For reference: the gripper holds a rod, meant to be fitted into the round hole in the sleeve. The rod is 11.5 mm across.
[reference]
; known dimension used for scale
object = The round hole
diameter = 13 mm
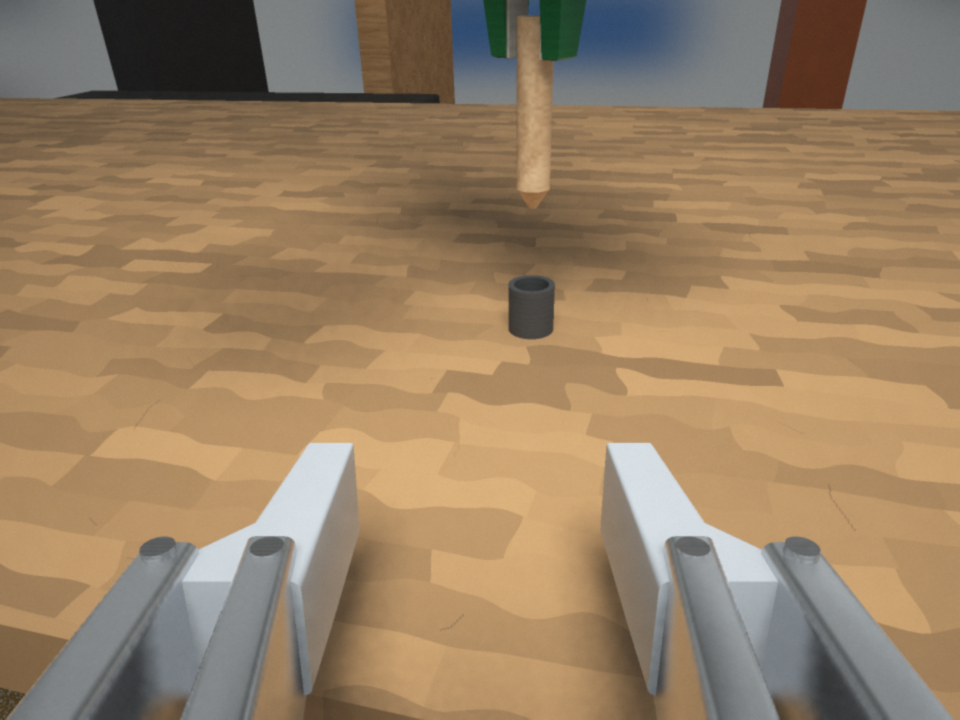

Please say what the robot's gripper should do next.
It's lined up and straight, so guide it straight in.
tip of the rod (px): (532, 207)
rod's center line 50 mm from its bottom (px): (535, 50)
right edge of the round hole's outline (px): (549, 284)
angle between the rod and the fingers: 0°
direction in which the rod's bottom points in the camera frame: [0.02, 0.87, 0.49]
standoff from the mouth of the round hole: 29.2 mm
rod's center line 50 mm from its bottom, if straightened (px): (535, 50)
